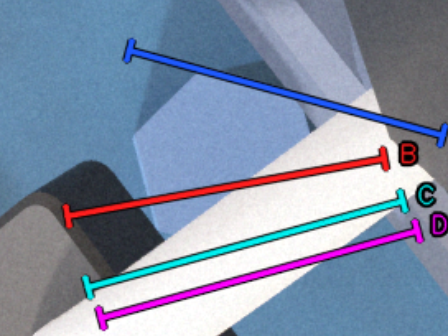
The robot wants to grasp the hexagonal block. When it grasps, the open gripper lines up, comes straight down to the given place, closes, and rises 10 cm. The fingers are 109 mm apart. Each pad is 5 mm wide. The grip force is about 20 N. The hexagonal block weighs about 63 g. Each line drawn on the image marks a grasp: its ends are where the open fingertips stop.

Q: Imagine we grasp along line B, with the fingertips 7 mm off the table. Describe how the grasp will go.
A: It's held firmly, and lifts cleanly.
